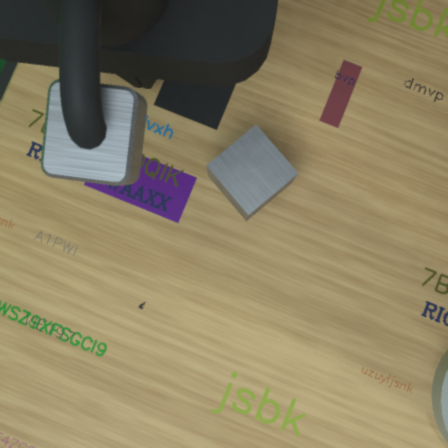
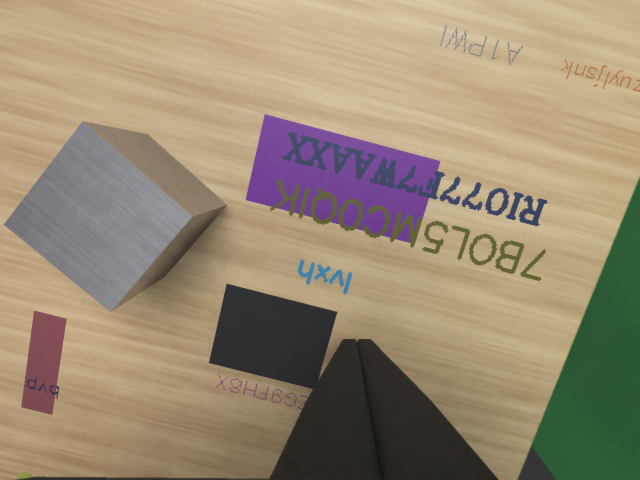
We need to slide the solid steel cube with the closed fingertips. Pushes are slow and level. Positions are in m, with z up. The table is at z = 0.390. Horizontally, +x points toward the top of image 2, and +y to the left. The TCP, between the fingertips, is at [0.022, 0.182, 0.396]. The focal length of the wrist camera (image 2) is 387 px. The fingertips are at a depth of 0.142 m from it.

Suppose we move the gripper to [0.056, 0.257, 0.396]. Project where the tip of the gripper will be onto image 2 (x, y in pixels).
[148, 264]

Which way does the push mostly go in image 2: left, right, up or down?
left

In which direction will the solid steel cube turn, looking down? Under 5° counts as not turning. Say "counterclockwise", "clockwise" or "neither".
clockwise

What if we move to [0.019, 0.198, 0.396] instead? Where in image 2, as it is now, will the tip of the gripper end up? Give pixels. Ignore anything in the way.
[311, 362]
